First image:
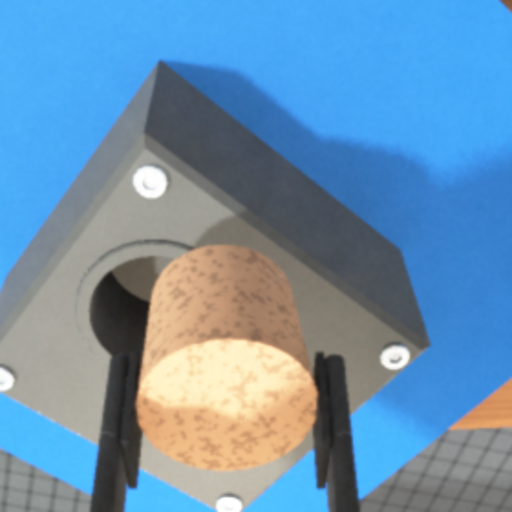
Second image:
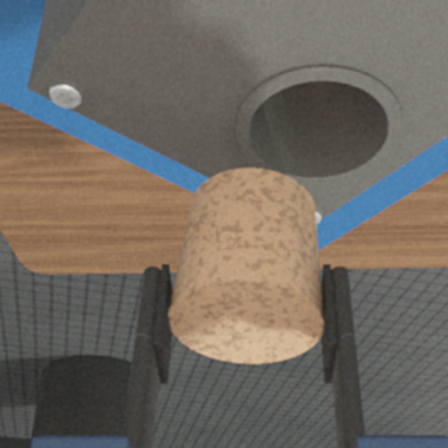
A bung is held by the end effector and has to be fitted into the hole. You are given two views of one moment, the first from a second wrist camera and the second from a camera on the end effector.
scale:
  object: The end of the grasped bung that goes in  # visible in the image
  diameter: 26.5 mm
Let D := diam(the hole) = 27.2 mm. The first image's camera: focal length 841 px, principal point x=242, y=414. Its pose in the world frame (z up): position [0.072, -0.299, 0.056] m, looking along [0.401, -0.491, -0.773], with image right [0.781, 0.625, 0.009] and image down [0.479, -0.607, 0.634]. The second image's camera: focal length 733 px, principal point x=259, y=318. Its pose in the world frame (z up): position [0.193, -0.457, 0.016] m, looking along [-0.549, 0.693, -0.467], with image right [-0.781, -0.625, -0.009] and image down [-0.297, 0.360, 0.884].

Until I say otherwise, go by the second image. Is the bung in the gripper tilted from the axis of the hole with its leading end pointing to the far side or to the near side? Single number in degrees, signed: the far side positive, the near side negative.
5
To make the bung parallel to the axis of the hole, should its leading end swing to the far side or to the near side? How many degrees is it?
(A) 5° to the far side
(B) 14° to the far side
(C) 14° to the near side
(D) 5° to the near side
D
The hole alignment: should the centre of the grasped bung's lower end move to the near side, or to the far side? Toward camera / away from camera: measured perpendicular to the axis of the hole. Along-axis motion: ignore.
Near side
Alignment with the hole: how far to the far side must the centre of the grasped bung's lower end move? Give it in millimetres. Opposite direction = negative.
-9.7
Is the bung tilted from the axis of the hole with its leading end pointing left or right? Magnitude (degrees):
Right, 2°
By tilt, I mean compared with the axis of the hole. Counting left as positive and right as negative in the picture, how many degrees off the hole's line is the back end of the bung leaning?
2°
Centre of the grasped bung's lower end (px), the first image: x=222, y=305
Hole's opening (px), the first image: x=159, y=318
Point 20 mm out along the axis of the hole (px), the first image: x=151, y=379
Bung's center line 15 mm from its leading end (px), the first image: x=225, y=360
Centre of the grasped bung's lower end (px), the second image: x=253, y=212
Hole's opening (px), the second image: x=318, y=133
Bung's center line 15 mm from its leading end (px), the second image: x=249, y=273
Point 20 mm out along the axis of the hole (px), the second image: x=321, y=217
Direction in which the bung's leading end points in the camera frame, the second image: [0.05, -0.84, 0.54]
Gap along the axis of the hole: 11.7 mm
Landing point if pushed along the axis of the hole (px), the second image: x=254, y=166
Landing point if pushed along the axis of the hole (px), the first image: x=223, y=271
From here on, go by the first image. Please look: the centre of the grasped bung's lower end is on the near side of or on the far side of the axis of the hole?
Near side
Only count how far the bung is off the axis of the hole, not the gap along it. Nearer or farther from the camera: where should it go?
farther
